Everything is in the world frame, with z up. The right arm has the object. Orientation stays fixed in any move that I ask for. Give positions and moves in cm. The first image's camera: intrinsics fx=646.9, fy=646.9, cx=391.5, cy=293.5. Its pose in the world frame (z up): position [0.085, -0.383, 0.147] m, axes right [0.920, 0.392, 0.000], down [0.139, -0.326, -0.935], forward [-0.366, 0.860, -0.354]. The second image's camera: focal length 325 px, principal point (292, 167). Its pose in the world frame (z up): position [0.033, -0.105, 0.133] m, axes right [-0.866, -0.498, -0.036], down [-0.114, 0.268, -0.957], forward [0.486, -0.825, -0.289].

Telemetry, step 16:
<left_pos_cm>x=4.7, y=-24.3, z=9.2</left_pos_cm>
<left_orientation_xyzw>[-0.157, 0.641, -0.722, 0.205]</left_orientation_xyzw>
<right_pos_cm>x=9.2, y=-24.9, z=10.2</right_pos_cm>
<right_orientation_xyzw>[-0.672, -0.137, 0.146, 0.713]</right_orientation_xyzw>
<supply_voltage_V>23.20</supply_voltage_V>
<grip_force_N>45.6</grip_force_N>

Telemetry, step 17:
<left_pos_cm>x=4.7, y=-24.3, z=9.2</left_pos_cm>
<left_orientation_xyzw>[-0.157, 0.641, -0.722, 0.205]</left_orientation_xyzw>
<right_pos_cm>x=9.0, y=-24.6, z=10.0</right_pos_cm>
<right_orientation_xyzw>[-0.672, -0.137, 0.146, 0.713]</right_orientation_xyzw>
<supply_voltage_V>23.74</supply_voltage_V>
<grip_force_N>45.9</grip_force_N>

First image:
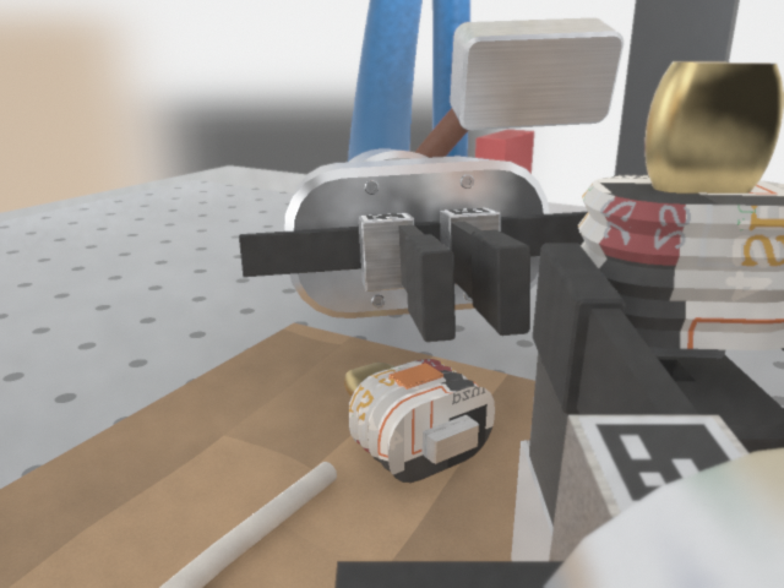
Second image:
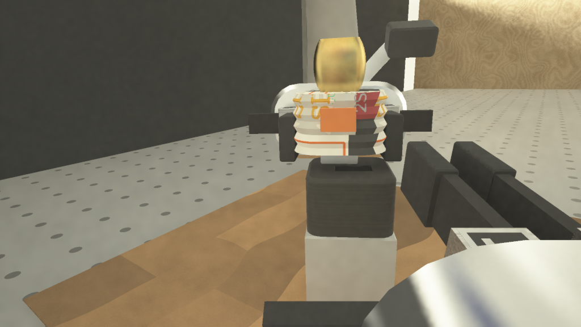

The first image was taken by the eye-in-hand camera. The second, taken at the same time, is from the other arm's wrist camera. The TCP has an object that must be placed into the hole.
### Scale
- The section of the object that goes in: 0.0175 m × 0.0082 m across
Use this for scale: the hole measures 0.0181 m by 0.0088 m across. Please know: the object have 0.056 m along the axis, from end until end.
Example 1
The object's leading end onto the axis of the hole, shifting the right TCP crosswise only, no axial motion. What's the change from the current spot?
x=-0.6, y=-0.5, z=0.0
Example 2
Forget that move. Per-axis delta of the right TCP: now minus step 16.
x=-0.2, y=0.3, z=-0.2
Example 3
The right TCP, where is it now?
x=9.0, y=-24.6, z=10.0
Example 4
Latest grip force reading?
45.9 N
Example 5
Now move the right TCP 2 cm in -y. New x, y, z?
x=9.0, y=-26.6, z=10.0
